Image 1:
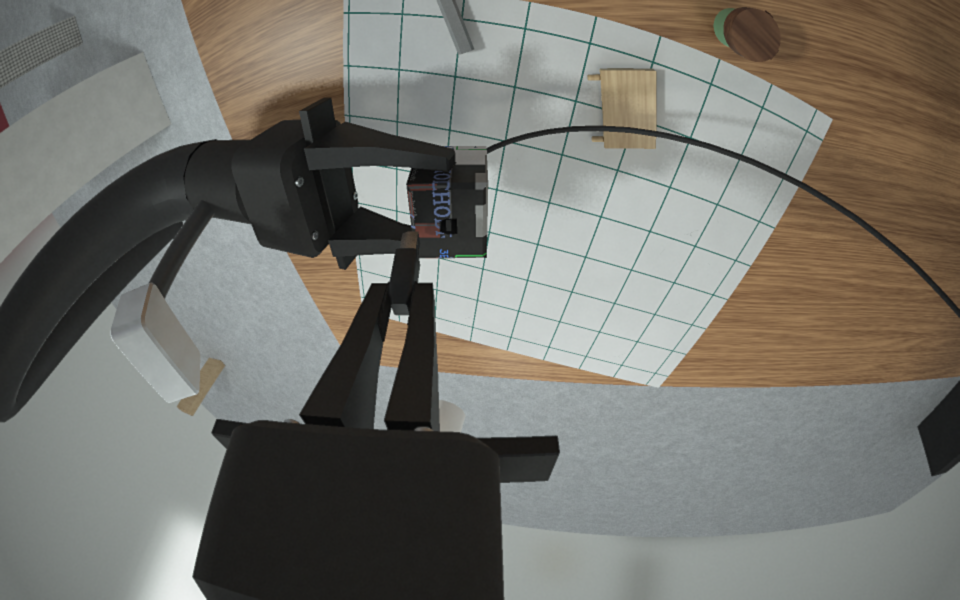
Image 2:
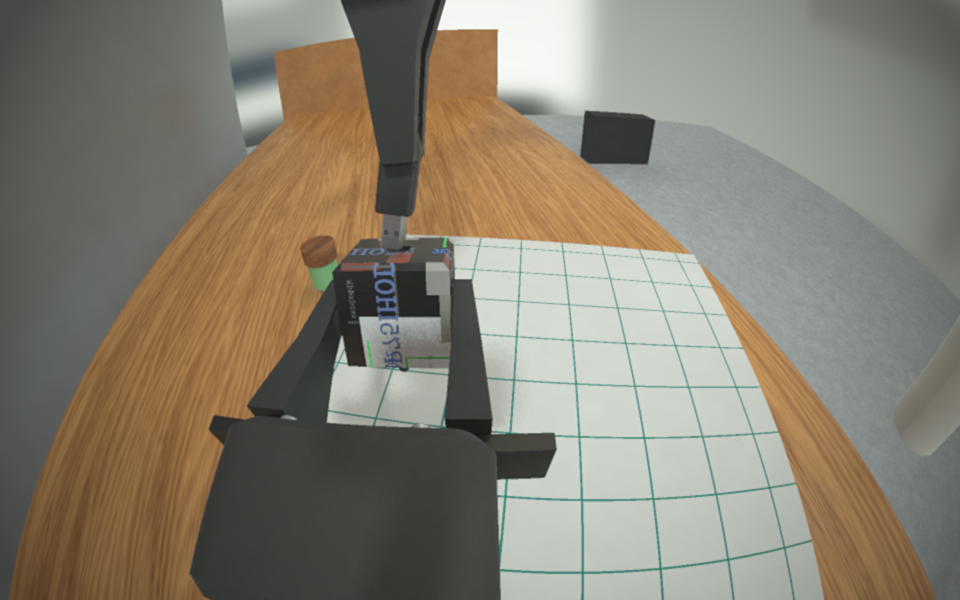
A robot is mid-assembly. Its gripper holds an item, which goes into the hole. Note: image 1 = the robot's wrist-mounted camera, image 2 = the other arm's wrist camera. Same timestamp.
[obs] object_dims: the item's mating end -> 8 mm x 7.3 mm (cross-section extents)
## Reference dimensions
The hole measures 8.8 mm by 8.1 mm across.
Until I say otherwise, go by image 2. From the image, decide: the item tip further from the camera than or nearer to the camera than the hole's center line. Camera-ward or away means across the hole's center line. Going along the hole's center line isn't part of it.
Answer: Nearer
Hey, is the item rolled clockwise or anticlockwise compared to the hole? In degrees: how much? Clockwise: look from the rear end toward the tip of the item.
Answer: 0°
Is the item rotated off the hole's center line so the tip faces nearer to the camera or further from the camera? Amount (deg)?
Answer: 2° further
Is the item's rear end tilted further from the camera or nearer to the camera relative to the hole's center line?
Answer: Nearer
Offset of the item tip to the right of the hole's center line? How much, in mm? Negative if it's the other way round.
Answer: -2.4
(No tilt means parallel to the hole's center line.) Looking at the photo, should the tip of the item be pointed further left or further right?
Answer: It should be pointed further right.
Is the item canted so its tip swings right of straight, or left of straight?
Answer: Left
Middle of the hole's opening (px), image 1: (448, 226)
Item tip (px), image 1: (411, 237)
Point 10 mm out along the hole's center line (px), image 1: (447, 239)
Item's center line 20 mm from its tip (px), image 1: (405, 271)
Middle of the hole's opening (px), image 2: (398, 249)
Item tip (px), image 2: (391, 245)
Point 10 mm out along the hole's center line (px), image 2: (397, 224)
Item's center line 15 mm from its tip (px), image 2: (395, 203)
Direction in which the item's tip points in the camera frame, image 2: [-0.16, 0.89, 0.43]
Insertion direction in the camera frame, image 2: [-0.01, 0.90, 0.43]
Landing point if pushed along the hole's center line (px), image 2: (393, 263)
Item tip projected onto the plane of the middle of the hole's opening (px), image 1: (413, 228)
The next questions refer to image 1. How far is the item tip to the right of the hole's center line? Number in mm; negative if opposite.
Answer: -15.9
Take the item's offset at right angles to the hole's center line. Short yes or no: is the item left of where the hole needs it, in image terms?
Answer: Yes
